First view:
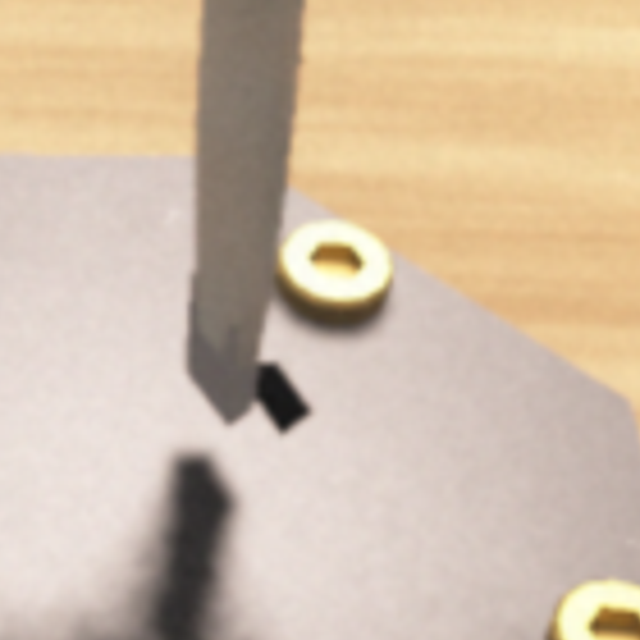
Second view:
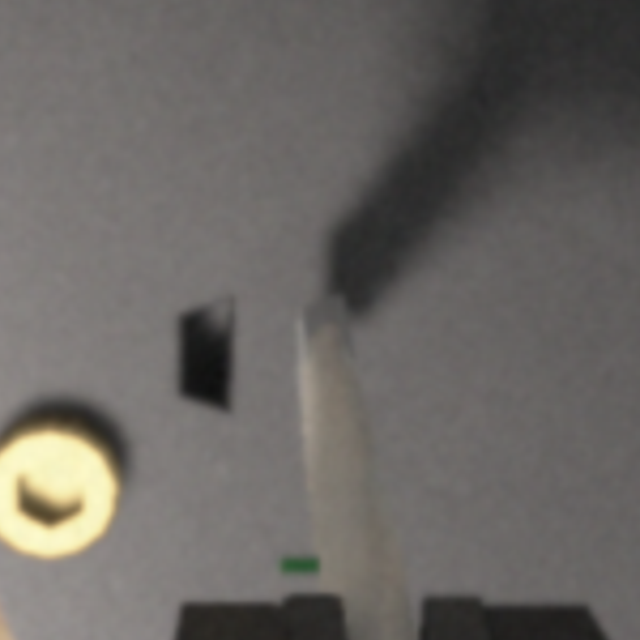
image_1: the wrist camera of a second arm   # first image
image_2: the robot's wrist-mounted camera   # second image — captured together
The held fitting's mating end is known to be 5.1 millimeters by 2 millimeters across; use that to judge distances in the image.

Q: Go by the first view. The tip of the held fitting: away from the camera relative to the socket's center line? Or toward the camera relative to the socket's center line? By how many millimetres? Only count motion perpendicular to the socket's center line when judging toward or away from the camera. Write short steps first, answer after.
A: The first view: tip at (221,396), socket at (275,392)
The second view: tip at (319,341), socket at (205,355)
Let g be the gap along the axis, d the offset away from the first view's camera, and s the offset to the right in the first view
s ≈ -2.9 mm
In the first view it looks -0.8 mm out along the axis: 0.65 g + 0.76 d + 0.01 s = -0.8
In the second view it looks 5.4 mm across the axis (right is positive): -0.71 d - 0.7 s = 5.4
Solving: g = 4.4 mm, d = -4.7 mm
Answer: 4.7 mm toward
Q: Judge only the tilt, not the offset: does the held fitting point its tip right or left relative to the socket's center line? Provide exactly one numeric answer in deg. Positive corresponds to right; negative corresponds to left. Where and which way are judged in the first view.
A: 4
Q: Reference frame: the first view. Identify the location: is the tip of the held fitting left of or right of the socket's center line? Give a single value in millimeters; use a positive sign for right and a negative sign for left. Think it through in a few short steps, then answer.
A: Tip at (221,396), socket at (275,392)
Gap along the axis ≈ 4.1 mm
Pushed straight in, it lands at (213,442)
Its miss has a component of 51.8 px left
Scale that way ≈ 17.7 px/mm
Offset = 51.8 / 17.7 = 2.9 mm
Answer: -2.9
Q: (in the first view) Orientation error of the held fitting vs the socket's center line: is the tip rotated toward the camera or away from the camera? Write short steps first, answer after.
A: If it were straight, the held fitting would be seen about 41° from end-on
It's seen about 46° from end-on
Its back end leans 46 - 41 = 5° away from the camera, so its tip points toward the camera
Answer: Toward
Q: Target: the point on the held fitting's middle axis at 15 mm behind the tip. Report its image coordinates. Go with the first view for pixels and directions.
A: (237,190)
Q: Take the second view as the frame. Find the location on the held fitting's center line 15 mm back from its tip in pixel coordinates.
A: (343,481)
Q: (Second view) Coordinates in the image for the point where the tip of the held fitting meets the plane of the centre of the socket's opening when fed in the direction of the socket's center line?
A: (312,317)
